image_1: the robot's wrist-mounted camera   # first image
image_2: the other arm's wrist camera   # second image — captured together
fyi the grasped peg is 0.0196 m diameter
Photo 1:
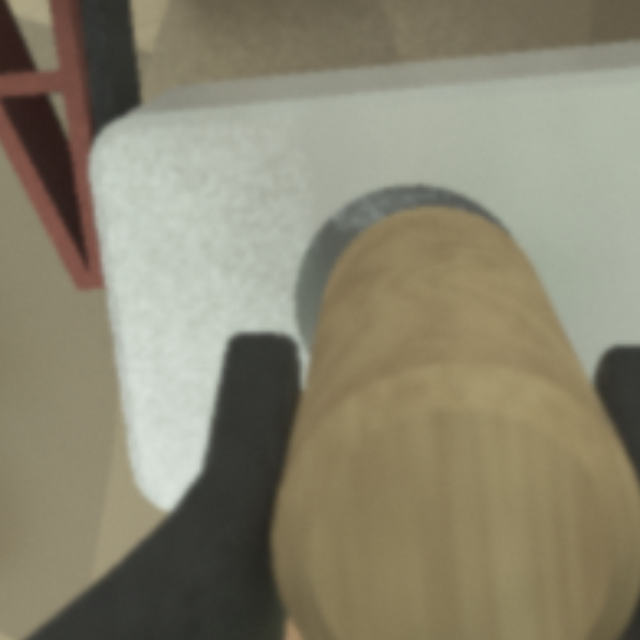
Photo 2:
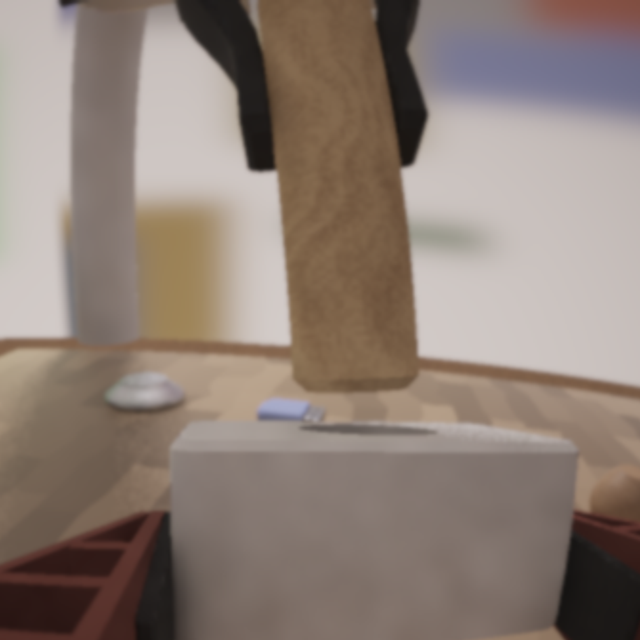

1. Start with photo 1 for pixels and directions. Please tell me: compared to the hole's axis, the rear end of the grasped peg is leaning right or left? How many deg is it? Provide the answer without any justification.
4° right
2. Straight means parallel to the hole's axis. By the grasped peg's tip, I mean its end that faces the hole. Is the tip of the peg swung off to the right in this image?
No.
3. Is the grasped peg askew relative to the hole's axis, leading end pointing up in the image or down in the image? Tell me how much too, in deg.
3° down
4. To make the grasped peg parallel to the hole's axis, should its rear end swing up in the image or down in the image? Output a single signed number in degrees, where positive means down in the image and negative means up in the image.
3
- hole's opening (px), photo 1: [413, 303]
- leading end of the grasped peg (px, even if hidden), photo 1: [433, 314]
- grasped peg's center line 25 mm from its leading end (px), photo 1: [439, 373]
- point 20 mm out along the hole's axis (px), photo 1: [400, 357]
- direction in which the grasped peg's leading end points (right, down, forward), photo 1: [0.00, -0.21, 0.98]
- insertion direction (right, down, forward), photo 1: [0.07, -0.26, 0.96]
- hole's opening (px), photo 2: [368, 429]
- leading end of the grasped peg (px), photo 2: [356, 389]
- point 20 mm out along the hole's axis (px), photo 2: [369, 300]
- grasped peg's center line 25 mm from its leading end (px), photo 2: [345, 229]
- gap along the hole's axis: 6 mm
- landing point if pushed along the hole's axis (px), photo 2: [355, 429]
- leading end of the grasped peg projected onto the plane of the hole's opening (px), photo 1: [436, 299]
